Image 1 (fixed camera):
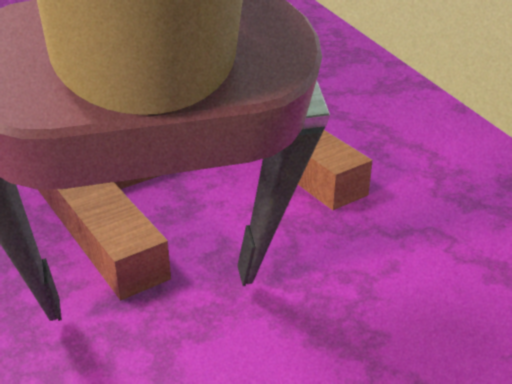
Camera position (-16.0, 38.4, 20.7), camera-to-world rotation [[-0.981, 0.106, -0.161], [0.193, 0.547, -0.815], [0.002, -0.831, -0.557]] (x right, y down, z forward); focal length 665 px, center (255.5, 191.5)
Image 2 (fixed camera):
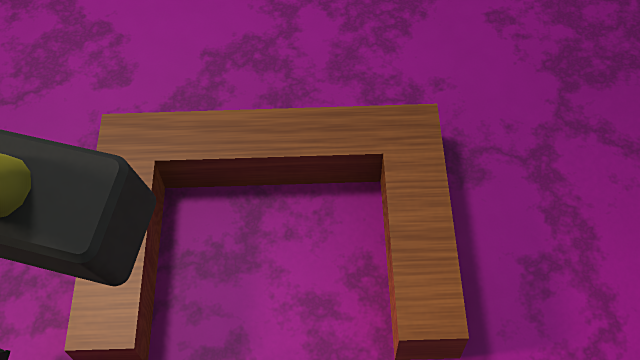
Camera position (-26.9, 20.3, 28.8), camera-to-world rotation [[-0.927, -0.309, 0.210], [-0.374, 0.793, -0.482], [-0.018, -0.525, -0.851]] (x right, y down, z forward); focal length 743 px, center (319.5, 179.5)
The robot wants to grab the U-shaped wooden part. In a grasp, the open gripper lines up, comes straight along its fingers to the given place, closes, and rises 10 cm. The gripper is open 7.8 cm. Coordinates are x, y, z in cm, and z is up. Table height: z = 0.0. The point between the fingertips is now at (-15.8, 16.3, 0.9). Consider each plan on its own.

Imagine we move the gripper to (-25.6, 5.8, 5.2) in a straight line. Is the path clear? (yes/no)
no

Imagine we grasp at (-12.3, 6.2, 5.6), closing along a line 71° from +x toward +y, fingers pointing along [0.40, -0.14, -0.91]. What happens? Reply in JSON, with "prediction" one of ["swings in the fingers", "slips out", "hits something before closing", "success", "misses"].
{"prediction": "misses"}

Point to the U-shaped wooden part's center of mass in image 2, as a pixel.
(270, 202)

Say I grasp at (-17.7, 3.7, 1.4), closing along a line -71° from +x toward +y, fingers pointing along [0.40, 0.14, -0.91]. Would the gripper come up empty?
No

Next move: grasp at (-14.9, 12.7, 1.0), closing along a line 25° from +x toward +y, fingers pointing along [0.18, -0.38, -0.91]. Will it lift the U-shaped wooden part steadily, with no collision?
Yes.

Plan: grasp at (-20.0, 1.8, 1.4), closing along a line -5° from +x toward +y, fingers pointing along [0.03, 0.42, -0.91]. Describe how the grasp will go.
A finger hits the U-shaped wooden part on the way in.

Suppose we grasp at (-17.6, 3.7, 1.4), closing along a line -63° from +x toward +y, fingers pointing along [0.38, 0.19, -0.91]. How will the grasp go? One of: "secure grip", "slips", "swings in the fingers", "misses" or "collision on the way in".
secure grip

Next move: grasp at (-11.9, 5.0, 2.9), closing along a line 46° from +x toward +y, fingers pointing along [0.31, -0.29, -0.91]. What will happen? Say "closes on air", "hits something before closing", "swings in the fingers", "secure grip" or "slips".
closes on air

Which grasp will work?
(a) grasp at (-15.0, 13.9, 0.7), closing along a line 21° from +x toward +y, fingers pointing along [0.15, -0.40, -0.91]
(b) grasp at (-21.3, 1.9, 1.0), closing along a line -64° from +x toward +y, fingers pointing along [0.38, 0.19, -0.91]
(a)

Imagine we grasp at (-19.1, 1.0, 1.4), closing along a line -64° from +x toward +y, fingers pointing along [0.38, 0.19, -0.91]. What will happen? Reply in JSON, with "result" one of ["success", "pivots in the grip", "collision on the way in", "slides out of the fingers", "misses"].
{"result": "success"}

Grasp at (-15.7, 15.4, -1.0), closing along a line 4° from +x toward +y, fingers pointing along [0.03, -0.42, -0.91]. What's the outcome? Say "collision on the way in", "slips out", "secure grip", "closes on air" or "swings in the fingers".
collision on the way in
